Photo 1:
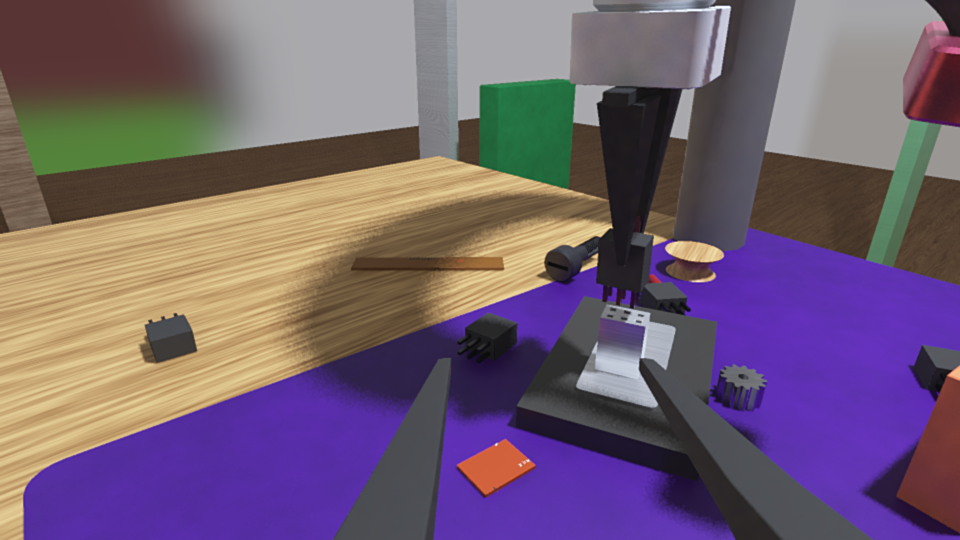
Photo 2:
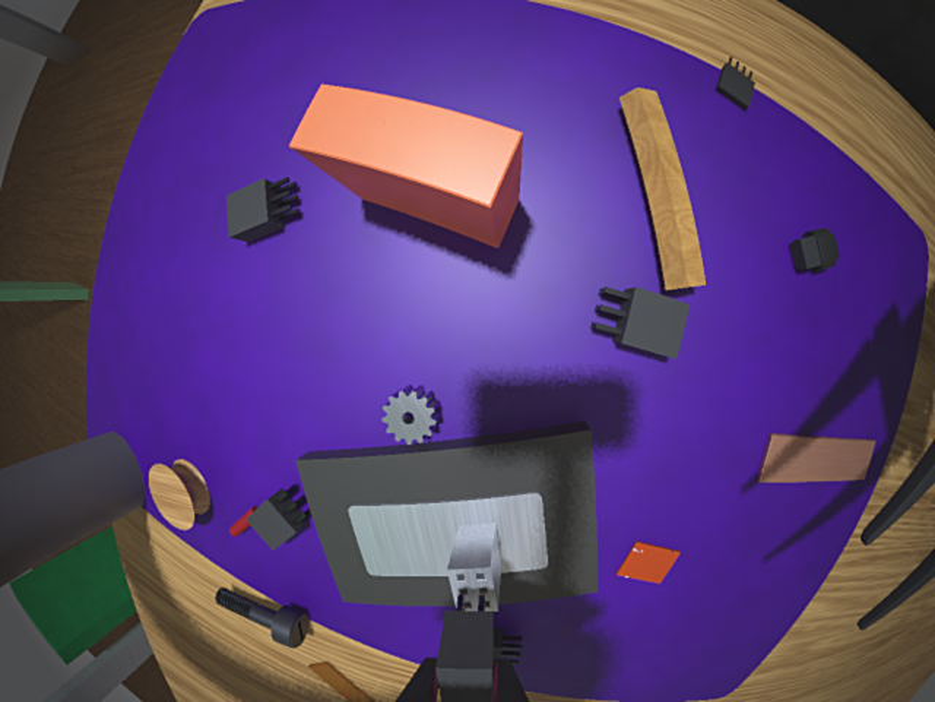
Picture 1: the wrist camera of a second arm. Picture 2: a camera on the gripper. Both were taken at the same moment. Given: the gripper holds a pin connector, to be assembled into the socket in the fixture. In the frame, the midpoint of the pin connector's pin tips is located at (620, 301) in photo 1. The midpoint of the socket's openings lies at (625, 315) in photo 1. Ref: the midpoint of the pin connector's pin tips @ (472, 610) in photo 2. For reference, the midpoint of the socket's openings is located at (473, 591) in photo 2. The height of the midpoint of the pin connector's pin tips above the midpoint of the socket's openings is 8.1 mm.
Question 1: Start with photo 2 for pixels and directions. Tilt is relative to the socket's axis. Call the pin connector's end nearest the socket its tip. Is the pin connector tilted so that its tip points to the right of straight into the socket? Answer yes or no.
no
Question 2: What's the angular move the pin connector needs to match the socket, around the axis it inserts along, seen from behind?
7 degrees counterclockwise
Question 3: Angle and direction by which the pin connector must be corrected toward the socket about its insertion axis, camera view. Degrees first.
7° counterclockwise
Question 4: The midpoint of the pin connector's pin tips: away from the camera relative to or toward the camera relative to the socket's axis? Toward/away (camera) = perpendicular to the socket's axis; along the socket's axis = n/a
Away
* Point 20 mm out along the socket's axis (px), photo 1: (629, 283)
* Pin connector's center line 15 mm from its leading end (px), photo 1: (622, 278)
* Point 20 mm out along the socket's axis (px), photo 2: (467, 624)
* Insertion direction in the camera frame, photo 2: [0.13, -0.09, 0.99]
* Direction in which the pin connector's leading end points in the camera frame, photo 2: [0.07, -0.10, 0.99]
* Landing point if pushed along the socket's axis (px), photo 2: (474, 597)
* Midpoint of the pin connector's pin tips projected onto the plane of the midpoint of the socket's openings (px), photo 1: (619, 313)
